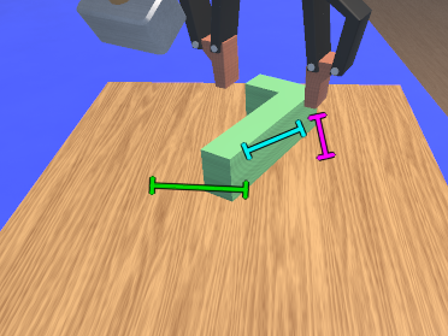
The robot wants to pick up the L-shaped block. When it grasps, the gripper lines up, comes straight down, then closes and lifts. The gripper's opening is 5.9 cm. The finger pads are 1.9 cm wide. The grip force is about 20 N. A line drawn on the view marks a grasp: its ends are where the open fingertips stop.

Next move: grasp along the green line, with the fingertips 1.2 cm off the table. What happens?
It slips out as the fingers close.
